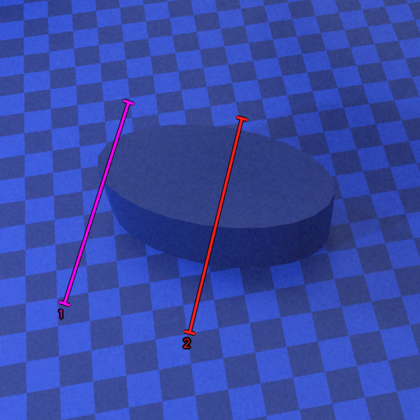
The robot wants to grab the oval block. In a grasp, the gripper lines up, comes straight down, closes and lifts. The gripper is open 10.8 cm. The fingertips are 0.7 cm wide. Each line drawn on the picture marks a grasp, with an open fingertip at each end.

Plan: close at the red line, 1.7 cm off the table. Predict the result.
It's held firmly, and lifts cleanly.
